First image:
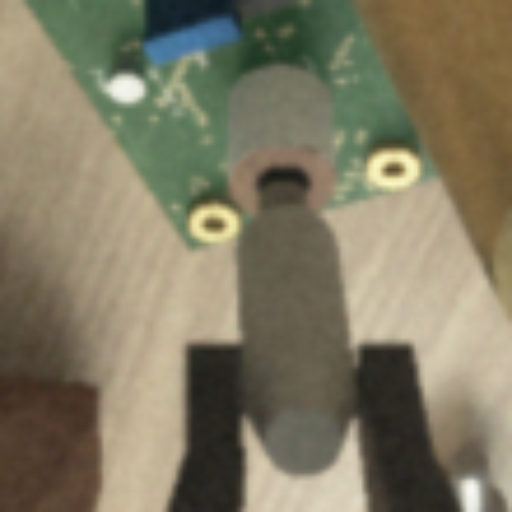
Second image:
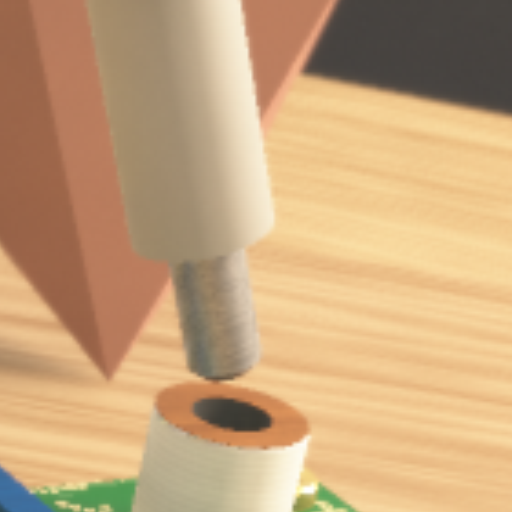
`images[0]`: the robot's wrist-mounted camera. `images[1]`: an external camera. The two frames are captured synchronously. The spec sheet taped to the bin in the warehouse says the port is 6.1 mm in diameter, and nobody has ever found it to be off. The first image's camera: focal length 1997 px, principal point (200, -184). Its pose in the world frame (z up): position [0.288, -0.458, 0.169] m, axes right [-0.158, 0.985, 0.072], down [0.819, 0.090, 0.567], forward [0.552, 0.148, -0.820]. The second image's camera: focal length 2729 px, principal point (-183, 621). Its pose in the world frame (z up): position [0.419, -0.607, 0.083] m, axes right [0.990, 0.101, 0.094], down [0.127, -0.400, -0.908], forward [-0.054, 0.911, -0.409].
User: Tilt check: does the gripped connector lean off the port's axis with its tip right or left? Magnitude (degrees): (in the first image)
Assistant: 1.1 degrees left
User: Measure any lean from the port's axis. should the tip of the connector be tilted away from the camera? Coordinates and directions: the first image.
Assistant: no
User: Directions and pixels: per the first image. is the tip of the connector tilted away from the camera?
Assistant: yes
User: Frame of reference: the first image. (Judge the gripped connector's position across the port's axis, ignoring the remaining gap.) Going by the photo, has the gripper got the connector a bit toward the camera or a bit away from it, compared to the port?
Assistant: A bit toward the camera, 1.2 mm.
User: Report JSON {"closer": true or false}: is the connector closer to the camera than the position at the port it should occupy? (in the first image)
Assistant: {"closer": true}
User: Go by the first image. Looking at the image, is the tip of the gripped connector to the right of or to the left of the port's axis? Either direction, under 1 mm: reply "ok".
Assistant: ok
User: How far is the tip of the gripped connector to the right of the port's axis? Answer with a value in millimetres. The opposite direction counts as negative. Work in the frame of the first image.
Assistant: -0.1
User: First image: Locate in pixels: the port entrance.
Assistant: (283, 183)
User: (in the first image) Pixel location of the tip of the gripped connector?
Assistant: (282, 201)
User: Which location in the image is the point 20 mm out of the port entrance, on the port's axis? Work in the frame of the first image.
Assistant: (290, 334)
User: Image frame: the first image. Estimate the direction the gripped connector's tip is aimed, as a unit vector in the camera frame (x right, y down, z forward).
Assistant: [0.00, -0.28, 0.96]
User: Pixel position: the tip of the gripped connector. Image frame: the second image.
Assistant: (226, 369)
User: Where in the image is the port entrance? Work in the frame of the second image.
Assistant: (231, 415)
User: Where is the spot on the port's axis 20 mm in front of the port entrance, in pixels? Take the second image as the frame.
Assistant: (288, 156)
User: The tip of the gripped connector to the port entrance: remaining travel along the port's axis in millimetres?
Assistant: 3.6 mm
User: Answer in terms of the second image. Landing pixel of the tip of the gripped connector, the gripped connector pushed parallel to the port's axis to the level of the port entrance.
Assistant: (216, 414)
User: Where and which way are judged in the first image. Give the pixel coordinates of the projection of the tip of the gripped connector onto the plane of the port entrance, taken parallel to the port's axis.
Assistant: (281, 175)
